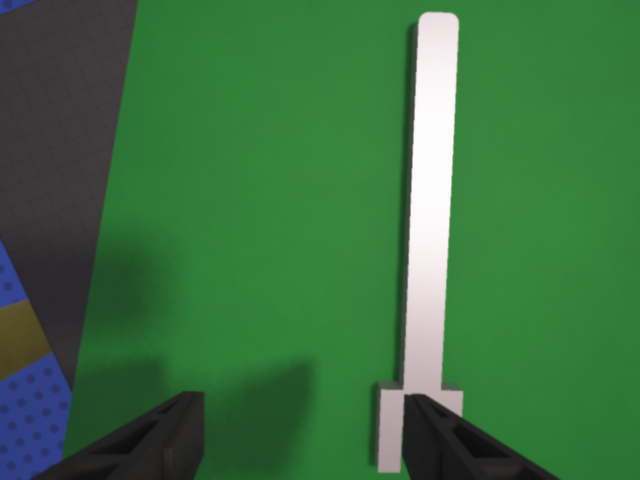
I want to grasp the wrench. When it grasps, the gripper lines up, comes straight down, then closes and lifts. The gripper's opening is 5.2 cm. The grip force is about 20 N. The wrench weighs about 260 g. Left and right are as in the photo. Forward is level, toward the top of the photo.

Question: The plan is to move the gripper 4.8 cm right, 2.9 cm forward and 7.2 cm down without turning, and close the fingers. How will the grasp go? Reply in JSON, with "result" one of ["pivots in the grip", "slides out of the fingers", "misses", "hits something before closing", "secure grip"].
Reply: {"result": "secure grip"}

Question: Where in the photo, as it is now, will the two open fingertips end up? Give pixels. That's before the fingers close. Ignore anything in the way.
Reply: [357, 272] and [477, 274]

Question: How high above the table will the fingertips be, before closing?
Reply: 0.7 cm

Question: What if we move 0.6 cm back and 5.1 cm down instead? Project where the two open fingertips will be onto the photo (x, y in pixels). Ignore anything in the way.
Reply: [238, 370] and [373, 372]
